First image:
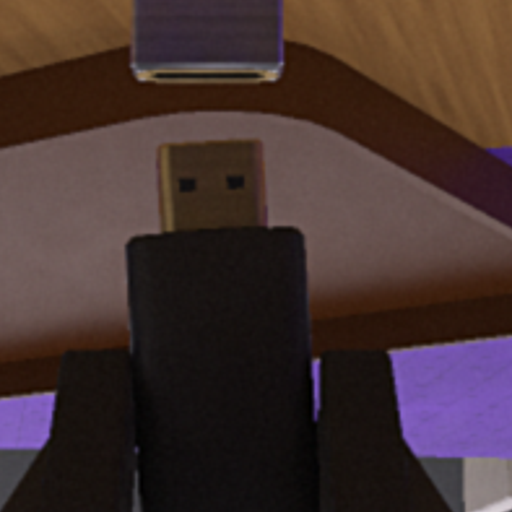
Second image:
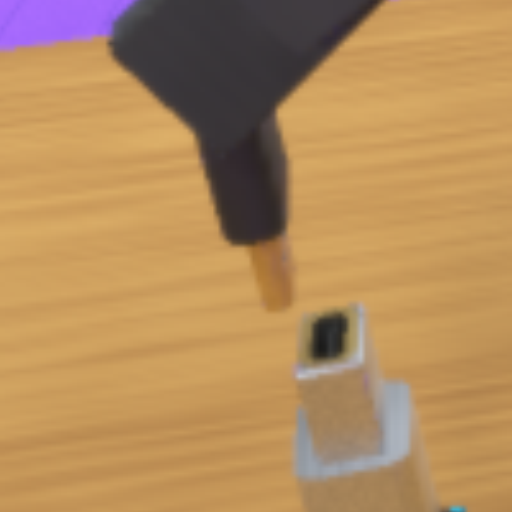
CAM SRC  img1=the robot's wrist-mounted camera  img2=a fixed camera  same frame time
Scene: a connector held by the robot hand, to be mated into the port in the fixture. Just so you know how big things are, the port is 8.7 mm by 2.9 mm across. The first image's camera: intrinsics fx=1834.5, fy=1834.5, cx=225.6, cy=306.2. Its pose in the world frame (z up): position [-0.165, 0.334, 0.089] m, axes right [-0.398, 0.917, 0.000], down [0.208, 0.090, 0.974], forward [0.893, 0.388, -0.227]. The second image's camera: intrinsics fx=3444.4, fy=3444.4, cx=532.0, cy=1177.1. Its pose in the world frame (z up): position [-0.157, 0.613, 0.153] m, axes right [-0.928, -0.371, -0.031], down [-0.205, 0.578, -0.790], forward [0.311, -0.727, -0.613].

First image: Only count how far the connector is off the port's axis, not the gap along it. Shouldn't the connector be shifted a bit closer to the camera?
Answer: Yes

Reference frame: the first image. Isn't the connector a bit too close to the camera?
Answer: No

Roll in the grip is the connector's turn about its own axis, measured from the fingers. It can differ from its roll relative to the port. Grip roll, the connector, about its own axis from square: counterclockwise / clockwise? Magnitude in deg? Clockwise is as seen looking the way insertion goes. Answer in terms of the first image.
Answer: 0°

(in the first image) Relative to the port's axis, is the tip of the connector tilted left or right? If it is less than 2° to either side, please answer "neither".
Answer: left

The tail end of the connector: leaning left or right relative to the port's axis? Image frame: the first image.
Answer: right

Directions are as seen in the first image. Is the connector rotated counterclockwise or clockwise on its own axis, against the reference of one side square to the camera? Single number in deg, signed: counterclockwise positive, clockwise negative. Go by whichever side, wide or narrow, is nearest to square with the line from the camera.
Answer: 0
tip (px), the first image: (209, 142)
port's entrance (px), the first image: (207, 75)
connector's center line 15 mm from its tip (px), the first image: (220, 337)
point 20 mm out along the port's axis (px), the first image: (207, 339)
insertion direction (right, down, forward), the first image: [0.00, -1.00, 0.06]
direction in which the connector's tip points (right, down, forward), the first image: [-0.06, -1.00, 0.06]
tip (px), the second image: (280, 289)
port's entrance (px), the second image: (329, 337)
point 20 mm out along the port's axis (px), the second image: (265, 92)
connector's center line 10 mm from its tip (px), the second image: (248, 170)
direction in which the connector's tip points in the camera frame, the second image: [0.20, 0.73, 0.65]
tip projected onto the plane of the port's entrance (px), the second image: (295, 344)
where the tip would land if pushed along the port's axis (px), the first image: (209, 81)
